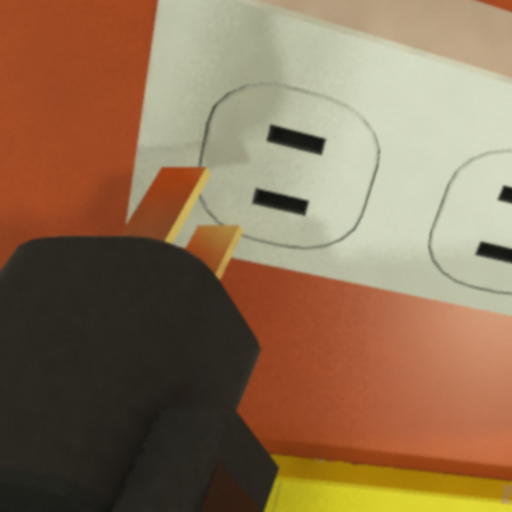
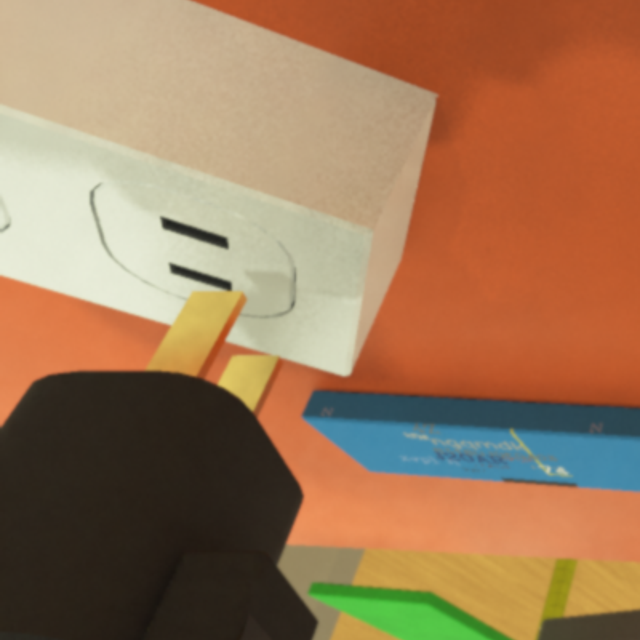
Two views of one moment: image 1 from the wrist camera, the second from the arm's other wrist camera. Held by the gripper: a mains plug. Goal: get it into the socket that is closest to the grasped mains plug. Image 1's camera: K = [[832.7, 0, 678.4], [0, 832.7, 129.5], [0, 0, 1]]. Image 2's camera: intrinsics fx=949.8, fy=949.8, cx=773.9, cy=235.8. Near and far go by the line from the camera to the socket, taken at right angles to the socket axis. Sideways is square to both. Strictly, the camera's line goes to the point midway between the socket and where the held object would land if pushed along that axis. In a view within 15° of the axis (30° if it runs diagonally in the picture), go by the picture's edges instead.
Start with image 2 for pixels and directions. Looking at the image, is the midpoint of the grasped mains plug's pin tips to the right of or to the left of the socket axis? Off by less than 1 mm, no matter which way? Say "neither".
right

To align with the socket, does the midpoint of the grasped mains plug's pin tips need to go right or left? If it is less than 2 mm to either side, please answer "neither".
left

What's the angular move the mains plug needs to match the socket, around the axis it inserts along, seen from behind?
25.0 degrees clockwise

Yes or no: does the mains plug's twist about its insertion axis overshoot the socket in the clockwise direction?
No

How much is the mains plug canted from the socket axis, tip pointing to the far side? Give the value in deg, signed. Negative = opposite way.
+13.2

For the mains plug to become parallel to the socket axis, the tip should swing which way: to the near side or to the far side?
near side
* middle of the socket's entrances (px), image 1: (288, 171)
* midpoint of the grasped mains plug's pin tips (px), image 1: (205, 198)
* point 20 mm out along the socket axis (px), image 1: (251, 256)
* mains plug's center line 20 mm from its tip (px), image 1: (141, 315)
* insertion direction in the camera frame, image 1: [-0.14, -0.54, 0.83]
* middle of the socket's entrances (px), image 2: (198, 256)
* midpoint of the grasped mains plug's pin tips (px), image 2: (240, 326)
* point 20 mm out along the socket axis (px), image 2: (118, 390)
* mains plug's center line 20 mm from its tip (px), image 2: (170, 458)
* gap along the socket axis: 8.4 mm
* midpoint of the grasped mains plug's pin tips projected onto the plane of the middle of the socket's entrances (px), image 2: (269, 272)
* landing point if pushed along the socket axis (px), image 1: (223, 165)

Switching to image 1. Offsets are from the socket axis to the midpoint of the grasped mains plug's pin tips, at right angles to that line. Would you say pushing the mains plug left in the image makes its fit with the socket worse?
Yes

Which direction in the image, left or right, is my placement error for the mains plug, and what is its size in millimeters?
Left, 8.8 mm
